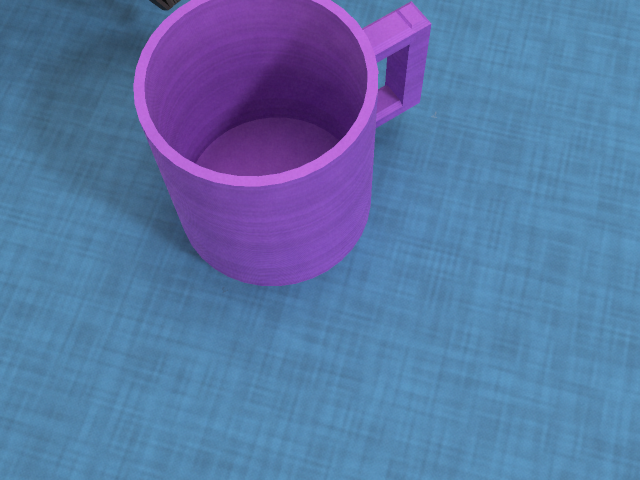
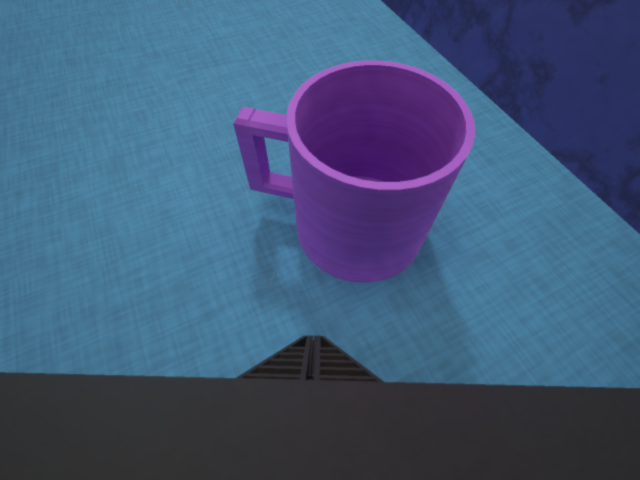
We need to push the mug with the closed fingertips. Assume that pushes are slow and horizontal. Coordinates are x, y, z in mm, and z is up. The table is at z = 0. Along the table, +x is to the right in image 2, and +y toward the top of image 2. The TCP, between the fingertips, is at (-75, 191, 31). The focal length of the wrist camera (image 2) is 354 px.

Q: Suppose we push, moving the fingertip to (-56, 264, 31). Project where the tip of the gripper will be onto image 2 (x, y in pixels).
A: (349, 205)

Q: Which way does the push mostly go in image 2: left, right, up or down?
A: up

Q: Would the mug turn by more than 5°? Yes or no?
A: No
